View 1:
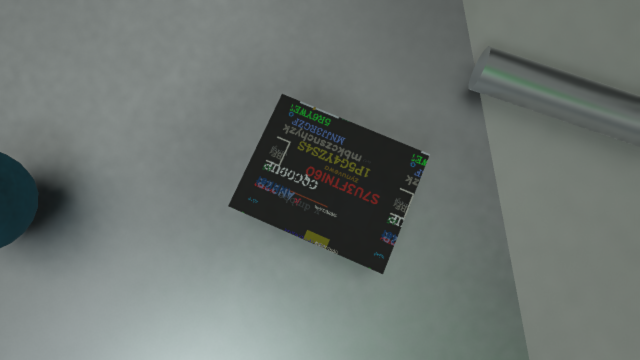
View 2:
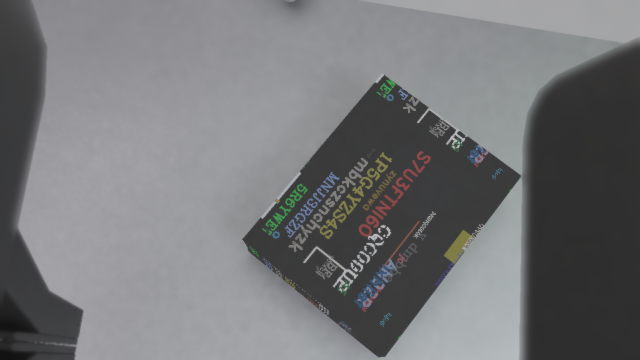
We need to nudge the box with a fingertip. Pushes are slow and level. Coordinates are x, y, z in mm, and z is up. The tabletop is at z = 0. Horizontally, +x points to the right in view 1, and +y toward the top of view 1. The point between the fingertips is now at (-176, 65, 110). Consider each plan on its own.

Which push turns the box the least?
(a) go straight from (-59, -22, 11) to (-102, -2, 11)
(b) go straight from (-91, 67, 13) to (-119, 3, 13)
(a)

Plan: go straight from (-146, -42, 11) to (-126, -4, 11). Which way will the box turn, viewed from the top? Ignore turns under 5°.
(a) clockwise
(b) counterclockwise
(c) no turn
a

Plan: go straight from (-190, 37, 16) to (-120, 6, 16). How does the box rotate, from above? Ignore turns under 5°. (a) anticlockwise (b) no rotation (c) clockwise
b

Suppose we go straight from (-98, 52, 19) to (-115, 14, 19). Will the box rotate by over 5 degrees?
Yes.

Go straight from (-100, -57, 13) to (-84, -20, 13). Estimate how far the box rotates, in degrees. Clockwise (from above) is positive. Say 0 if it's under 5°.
-26

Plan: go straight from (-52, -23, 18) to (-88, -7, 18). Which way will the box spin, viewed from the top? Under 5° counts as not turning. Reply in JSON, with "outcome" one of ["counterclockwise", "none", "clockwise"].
{"outcome": "none"}
